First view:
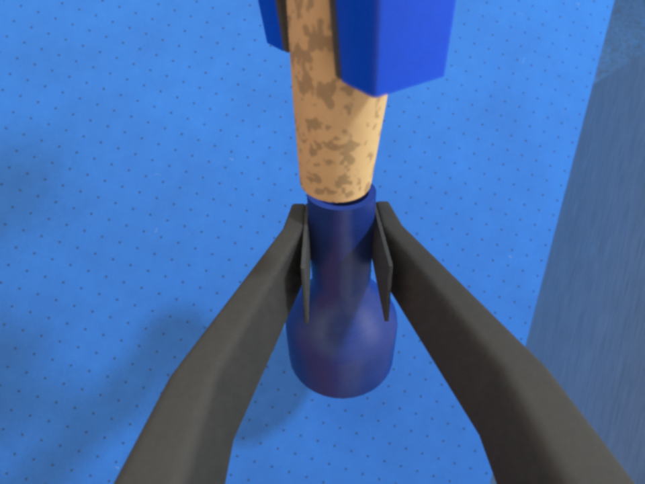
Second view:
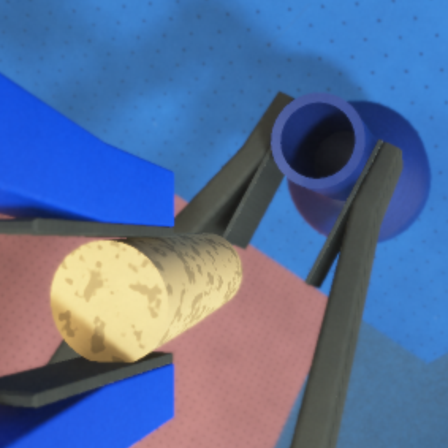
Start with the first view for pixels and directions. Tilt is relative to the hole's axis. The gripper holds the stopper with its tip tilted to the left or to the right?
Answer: The tip is tilted to the left.

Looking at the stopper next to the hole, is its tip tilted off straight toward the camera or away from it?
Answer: Its tip is tilted off away from the camera.

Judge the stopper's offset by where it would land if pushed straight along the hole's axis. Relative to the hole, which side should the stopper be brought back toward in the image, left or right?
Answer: Right

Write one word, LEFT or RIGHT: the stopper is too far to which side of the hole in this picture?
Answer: LEFT

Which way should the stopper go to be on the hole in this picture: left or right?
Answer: right

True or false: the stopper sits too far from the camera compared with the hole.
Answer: False

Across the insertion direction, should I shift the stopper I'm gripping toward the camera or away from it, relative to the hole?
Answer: I should shift it away from the camera.

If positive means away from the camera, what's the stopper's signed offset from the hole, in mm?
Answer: -38.0 mm
